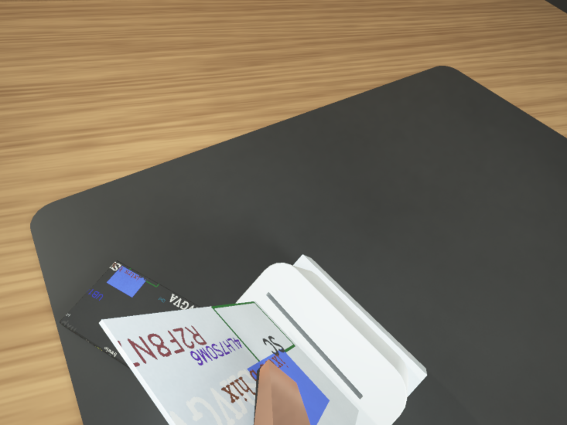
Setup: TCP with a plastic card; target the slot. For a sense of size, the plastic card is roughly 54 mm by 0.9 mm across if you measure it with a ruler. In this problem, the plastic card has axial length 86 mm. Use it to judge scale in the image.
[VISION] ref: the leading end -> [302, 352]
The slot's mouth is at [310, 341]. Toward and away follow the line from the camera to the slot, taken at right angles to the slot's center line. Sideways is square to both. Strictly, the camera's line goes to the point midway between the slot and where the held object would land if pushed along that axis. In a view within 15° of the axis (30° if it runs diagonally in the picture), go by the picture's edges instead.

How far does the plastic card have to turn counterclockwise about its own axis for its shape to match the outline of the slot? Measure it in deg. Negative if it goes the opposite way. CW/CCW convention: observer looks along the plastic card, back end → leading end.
-1
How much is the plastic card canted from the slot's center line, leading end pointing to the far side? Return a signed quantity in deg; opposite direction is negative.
+2
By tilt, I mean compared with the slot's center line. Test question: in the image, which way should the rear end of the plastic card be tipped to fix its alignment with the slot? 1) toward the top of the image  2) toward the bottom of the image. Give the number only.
1
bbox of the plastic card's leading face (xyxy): [256, 303, 355, 408]
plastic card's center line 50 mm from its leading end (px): [258, 386]
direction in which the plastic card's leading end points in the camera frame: [0.29, 0.25, 0.93]
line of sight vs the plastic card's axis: 16°
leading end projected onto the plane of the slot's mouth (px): [310, 348]
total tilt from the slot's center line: 4°
